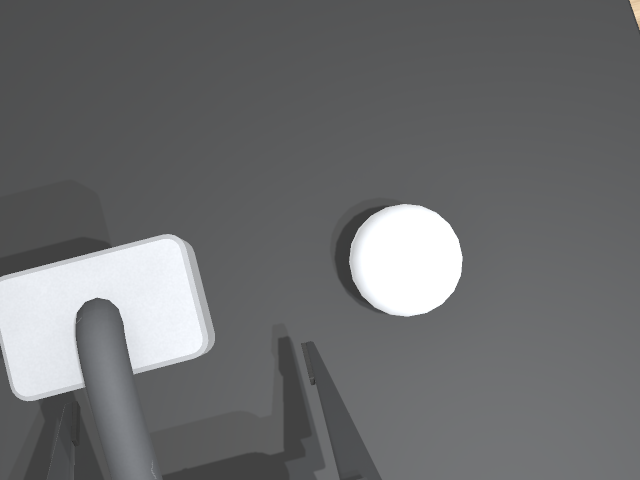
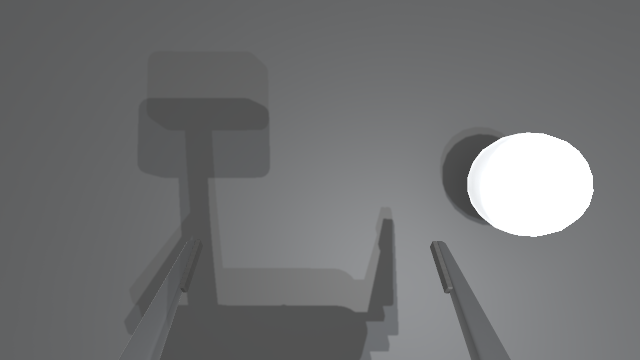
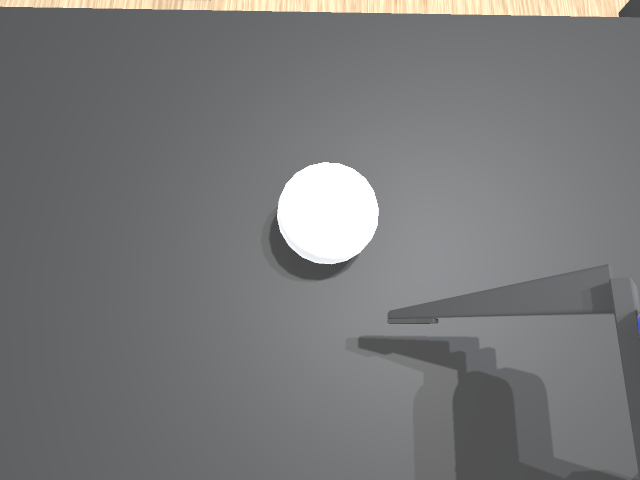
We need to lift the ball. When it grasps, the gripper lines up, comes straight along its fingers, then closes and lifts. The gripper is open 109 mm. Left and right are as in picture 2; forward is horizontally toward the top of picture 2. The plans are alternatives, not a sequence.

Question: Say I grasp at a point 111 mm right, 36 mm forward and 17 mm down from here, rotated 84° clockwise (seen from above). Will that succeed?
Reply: Yes.

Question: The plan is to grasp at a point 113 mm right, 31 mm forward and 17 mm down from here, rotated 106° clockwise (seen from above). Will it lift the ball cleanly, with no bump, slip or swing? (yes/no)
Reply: yes

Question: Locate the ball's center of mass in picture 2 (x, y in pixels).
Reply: [524, 184]

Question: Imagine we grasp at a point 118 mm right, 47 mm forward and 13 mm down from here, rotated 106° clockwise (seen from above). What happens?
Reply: It's held firmly, and lifts cleanly.

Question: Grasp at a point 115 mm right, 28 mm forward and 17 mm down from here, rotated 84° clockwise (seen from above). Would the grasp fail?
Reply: No.

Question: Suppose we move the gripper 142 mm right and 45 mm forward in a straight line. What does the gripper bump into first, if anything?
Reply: The ball

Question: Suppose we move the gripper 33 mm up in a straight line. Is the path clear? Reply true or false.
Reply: true

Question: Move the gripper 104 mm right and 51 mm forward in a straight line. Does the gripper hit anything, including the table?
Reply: Yes.
